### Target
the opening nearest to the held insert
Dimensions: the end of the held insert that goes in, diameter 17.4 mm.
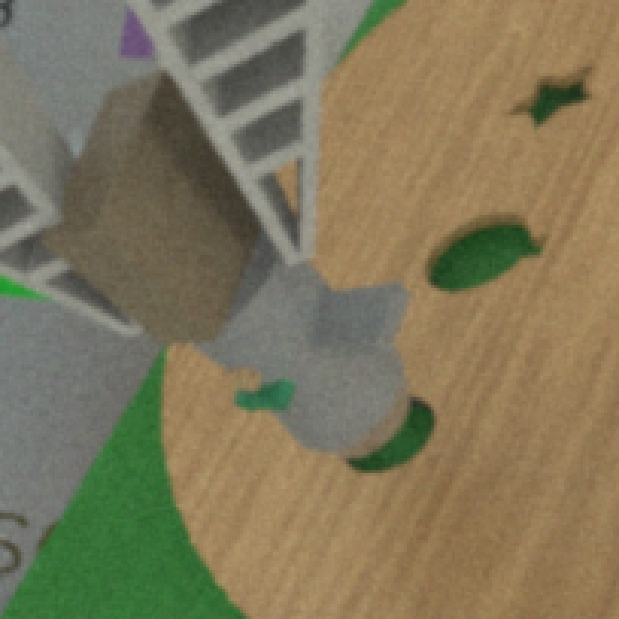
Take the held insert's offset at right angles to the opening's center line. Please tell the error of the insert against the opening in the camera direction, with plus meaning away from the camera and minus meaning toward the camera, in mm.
-8 mm
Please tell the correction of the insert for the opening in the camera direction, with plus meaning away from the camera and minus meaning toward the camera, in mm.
+8 mm
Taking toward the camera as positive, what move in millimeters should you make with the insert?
-8 mm
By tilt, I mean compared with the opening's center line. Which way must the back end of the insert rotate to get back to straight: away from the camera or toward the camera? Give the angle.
Away from the camera, 4°
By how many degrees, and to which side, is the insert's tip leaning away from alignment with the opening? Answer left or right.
10 degrees, right
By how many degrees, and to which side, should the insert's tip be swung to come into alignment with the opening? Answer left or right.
10 degrees, left
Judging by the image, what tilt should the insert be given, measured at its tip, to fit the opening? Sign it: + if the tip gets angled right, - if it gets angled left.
-10°
